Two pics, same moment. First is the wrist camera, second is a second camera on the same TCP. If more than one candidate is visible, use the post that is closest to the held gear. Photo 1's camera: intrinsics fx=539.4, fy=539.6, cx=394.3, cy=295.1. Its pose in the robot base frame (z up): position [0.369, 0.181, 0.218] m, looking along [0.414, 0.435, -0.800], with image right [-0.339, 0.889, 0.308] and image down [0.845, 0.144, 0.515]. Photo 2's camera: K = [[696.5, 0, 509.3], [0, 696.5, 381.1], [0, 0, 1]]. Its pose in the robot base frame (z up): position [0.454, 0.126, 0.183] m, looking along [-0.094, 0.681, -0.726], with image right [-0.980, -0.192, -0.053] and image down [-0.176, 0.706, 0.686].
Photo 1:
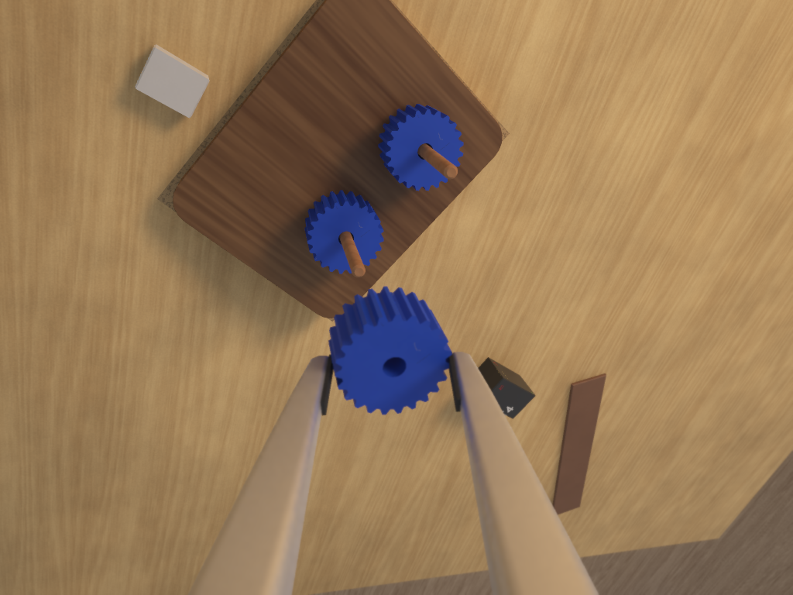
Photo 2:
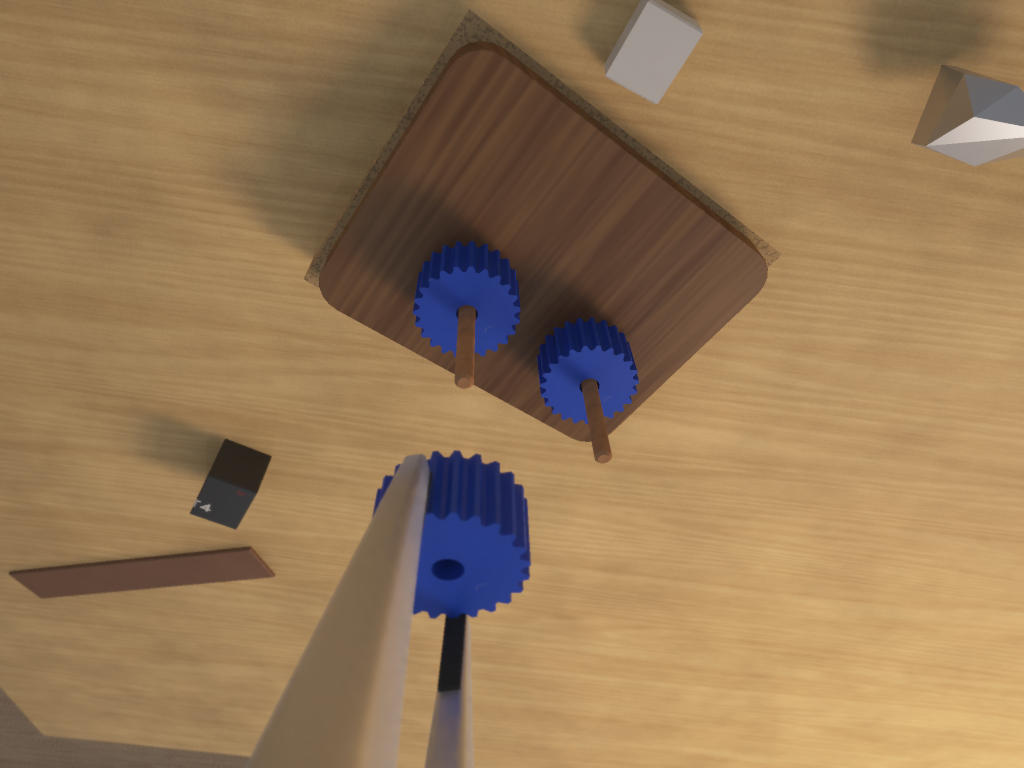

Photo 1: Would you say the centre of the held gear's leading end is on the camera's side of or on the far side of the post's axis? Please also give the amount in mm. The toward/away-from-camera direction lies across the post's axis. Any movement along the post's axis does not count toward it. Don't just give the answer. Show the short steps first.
Photo 1: leading end at (382, 335), post at (358, 272)
Photo 2: leading end at (451, 506), post at (464, 383)
Let g be the gap along the axis, d the offset away from photo 1's camera, and s the offset to the right in photo 1
s ≈ -0.1 mm
In photo 1 it looks 20.3 mm out along the axis: 0.43 g + 0.9 d = 20.3
In photo 2 it looks -1.5 mm across the axis (right is positive): -0.87 d + 0.49 s = -1.5
Solving: g = 43.7 mm, d = 1.7 mm
So: far side, 1.7 mm
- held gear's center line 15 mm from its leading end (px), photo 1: (393, 363)
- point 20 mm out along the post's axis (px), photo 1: (368, 296)
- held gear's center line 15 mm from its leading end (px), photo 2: (448, 562)
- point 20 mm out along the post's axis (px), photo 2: (462, 433)
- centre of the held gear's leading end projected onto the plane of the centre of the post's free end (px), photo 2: (458, 385)
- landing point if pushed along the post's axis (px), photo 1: (360, 276)
